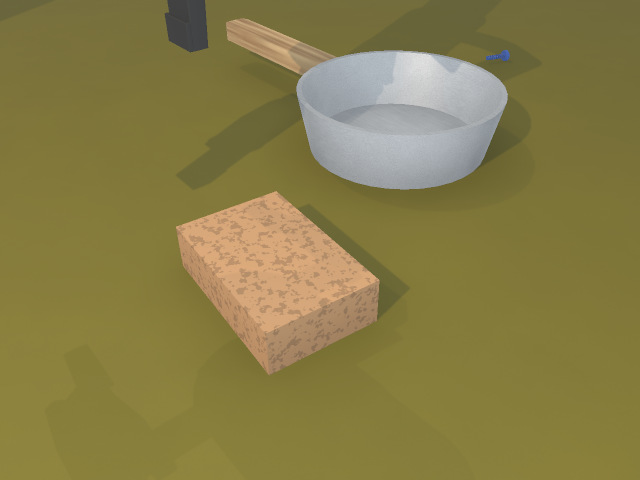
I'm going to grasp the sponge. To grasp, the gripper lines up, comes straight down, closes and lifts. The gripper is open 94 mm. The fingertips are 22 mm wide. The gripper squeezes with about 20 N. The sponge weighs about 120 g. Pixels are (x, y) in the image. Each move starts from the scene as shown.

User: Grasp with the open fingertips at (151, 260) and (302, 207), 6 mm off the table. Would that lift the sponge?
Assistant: Yes

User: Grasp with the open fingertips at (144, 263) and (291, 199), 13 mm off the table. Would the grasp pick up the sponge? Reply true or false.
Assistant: true

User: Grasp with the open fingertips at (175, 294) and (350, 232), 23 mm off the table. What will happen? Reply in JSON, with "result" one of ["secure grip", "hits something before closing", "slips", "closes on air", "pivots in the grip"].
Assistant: {"result": "secure grip"}

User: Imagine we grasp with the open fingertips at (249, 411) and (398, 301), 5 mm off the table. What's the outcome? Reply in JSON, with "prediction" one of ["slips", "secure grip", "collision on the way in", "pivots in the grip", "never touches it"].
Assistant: {"prediction": "slips"}

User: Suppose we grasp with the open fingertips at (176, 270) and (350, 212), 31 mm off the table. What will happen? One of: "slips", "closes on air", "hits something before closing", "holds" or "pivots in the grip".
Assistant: closes on air

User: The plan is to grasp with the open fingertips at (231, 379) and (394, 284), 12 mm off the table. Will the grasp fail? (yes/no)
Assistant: no

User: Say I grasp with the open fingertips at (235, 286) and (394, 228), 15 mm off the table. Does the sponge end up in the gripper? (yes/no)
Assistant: no

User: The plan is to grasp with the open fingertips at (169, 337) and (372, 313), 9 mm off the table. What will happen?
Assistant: A finger hits the sponge on the way in.

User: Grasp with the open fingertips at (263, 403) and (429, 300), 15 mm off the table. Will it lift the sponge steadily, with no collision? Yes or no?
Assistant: No
